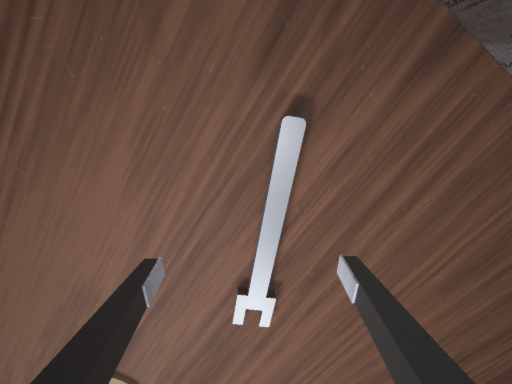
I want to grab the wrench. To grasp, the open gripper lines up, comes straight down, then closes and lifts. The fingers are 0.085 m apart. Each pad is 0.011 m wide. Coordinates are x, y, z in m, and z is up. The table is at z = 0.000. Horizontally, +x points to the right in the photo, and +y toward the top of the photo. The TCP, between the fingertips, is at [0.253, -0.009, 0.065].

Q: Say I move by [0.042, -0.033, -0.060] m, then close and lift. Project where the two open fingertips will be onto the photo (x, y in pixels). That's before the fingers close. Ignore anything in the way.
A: [250, 247] and [357, 246]

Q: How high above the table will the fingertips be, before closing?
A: 0.005 m

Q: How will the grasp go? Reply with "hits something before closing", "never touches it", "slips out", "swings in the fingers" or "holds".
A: holds

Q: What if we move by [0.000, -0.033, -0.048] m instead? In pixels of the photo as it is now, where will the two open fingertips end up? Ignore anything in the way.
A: [193, 257] and [308, 256]

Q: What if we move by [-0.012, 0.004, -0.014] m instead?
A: [149, 242] and [307, 241]

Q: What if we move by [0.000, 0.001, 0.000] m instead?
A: [163, 264] and [338, 261]
